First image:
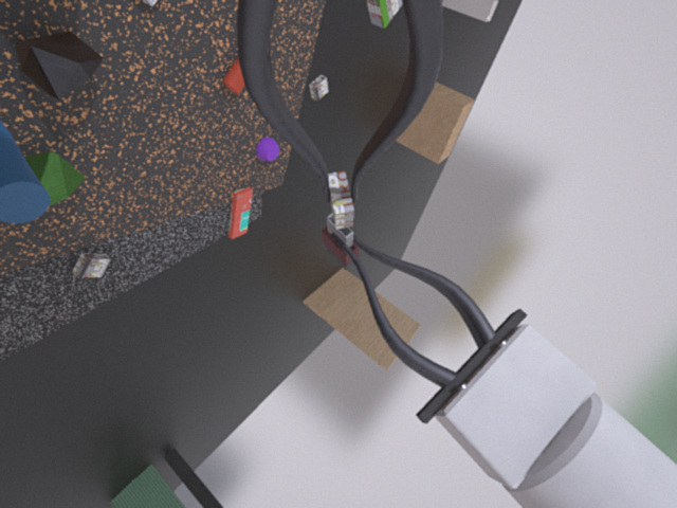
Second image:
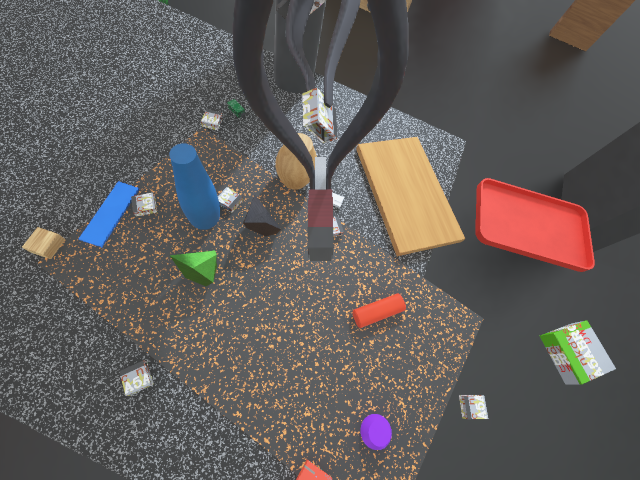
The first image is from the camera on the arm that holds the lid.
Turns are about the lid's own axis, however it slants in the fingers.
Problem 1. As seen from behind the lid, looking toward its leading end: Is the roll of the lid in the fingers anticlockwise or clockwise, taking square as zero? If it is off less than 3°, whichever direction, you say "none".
Anticlockwise
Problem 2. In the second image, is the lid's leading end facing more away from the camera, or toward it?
Toward
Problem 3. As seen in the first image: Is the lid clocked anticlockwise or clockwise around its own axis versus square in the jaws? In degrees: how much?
Anticlockwise, 11°
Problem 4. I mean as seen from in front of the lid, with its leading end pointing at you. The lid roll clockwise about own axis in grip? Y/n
Yes
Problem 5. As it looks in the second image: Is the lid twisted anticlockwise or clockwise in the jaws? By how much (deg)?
Clockwise, 11°
